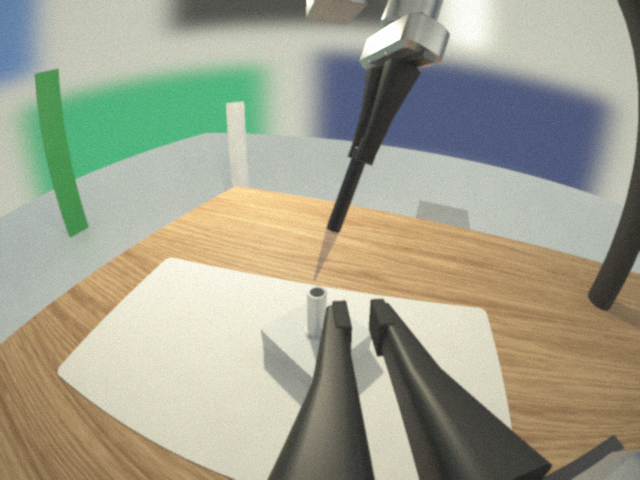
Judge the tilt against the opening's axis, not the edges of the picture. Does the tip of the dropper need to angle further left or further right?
Further right
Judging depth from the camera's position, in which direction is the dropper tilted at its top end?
Away from the camera's position
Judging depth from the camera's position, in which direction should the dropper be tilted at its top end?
Toward the camera's position
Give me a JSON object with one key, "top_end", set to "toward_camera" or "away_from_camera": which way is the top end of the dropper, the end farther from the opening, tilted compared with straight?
{"top_end": "away_from_camera"}
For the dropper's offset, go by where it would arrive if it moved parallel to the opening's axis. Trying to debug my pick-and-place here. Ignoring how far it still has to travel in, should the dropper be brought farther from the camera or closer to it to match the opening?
Closer
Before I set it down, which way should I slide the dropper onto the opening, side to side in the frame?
Right
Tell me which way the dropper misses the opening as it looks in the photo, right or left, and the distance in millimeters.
Left, 2.5 millimeters
